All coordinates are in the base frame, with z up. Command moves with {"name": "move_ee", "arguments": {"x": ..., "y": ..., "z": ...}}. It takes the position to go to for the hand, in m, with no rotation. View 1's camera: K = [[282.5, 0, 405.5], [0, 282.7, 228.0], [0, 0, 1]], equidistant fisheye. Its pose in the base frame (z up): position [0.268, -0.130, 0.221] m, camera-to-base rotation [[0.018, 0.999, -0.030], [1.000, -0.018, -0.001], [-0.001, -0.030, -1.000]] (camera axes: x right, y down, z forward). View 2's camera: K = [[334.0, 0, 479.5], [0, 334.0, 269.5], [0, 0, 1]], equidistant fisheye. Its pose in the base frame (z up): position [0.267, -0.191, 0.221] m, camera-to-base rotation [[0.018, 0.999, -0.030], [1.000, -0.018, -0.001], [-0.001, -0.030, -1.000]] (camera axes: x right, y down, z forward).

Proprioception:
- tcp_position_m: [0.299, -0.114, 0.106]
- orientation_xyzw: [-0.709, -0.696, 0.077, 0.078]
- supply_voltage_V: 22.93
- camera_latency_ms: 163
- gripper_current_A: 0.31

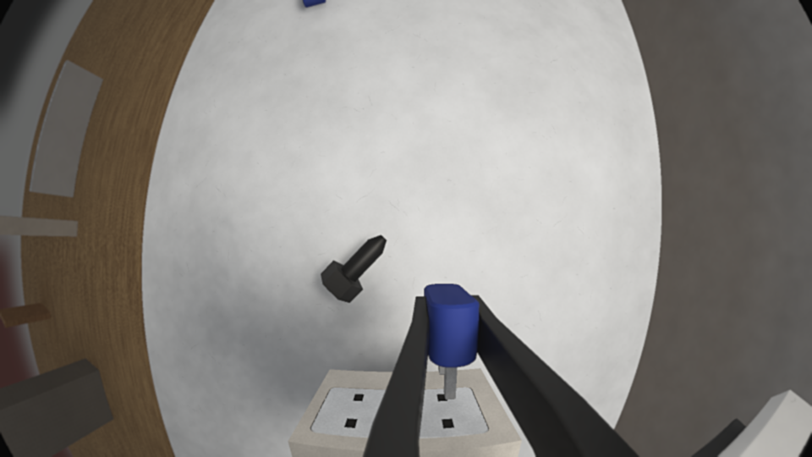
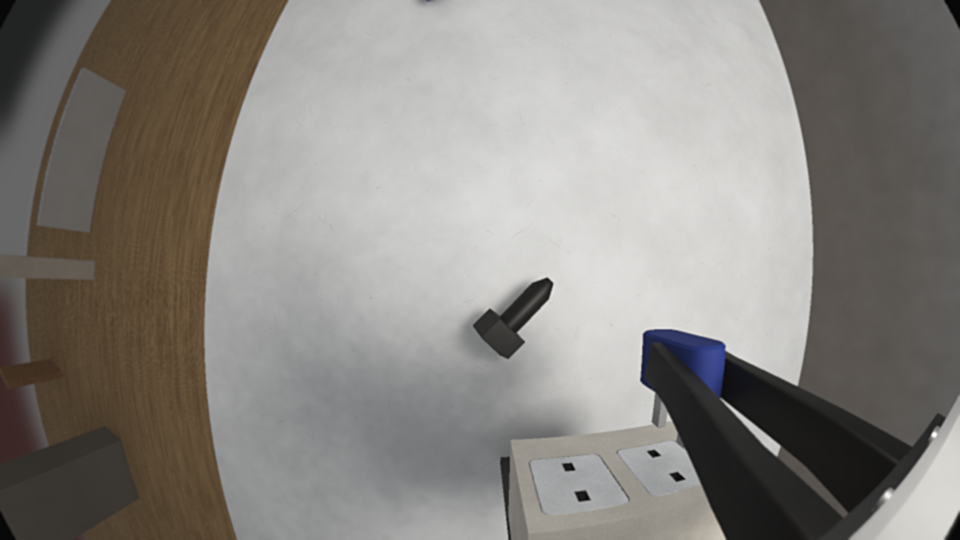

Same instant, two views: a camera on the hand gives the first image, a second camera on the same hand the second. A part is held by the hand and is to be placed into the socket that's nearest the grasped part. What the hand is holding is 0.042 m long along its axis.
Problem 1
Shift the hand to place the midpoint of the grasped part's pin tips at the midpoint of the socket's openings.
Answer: {"name": "move_ee", "arguments": {"x": 0.314, "y": -0.114, "z": 0.106}}
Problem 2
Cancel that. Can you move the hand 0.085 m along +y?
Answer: {"name": "move_ee", "arguments": {"x": 0.299, "y": -0.029, "z": 0.106}}
